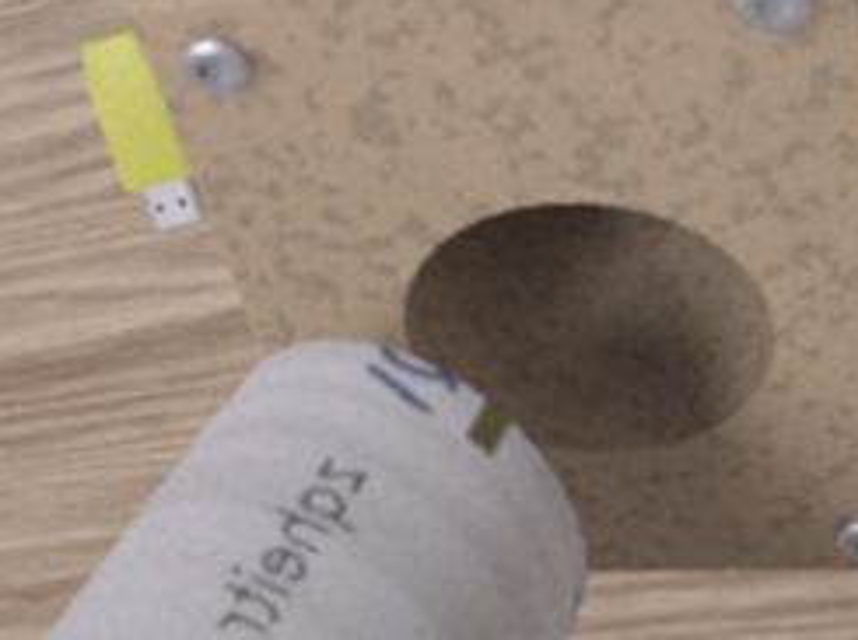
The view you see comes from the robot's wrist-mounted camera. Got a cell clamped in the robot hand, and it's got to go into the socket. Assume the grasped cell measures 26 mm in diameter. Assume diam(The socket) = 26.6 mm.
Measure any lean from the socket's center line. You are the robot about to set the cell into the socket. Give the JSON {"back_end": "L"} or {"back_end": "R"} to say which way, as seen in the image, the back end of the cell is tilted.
{"back_end": "L"}

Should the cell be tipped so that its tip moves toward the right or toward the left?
Its tip should move toward the left.

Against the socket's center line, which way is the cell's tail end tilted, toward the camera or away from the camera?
toward

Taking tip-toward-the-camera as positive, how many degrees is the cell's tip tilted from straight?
-10 degrees

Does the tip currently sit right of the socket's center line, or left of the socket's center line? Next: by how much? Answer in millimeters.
left, 12 mm

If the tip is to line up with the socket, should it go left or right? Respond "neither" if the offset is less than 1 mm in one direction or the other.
right
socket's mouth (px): (584, 333)
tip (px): (398, 503)
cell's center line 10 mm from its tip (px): (336, 608)
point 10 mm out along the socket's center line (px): (586, 445)
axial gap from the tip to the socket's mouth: 17 mm
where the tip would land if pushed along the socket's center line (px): (414, 310)
